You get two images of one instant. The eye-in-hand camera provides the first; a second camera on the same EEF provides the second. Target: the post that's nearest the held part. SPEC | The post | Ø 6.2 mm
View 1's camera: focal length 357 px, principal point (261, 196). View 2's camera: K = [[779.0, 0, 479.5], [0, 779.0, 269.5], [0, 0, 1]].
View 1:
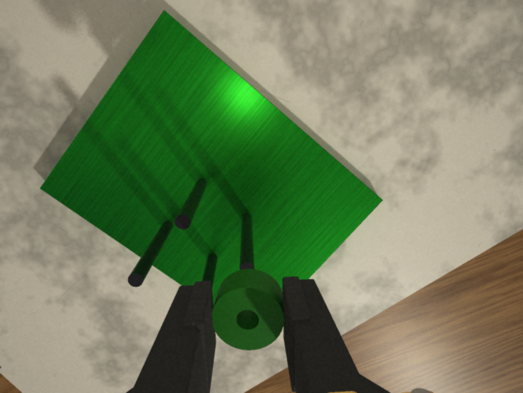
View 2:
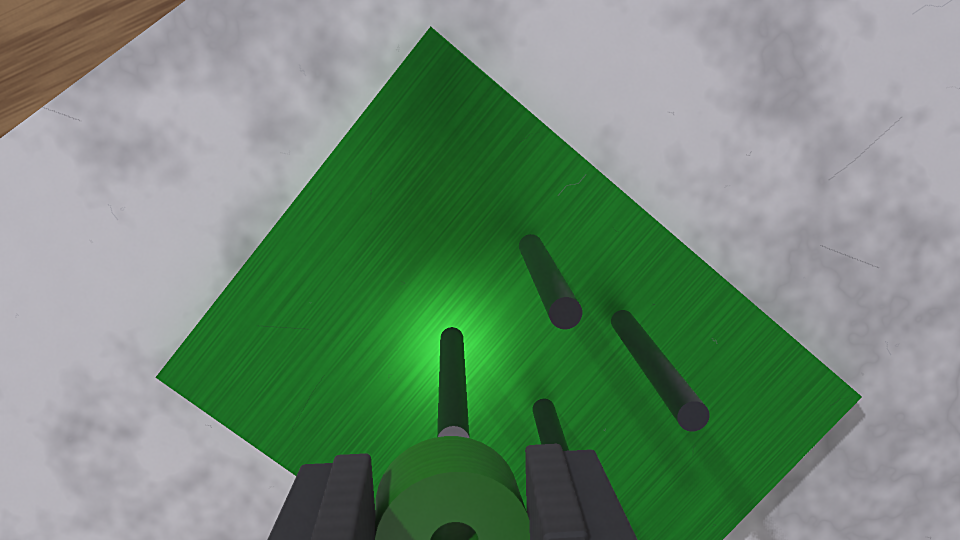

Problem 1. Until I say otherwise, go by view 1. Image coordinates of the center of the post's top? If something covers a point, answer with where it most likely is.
(247, 269)

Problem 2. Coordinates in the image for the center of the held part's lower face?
(250, 298)

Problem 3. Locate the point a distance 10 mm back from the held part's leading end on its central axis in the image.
(248, 315)

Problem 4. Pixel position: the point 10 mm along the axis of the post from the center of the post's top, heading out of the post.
(247, 281)

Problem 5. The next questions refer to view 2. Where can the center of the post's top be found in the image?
(453, 441)

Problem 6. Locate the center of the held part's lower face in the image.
(447, 501)

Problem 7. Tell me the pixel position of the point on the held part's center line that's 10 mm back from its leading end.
(452, 535)

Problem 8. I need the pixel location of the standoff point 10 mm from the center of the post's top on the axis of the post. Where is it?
(453, 466)

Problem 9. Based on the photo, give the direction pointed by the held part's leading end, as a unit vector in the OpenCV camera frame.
[-0.12, -0.22, 0.97]

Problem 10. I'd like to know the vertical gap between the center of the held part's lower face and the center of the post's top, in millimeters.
21.9

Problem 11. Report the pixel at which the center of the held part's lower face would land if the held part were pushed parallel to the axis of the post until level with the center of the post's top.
(447, 441)

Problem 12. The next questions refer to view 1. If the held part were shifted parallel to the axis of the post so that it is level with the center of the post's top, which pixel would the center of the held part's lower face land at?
(249, 268)

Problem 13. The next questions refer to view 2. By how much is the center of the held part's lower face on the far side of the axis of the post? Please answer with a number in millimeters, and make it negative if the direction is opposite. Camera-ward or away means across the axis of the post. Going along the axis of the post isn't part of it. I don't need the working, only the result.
0.1

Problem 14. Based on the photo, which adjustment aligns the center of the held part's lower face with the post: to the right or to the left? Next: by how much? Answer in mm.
1.1 mm right

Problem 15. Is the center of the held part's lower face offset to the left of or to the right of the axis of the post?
left

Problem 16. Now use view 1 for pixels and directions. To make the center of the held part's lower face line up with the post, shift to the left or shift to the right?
left

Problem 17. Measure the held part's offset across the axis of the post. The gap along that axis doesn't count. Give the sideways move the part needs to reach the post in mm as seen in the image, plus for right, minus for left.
-1.1 mm
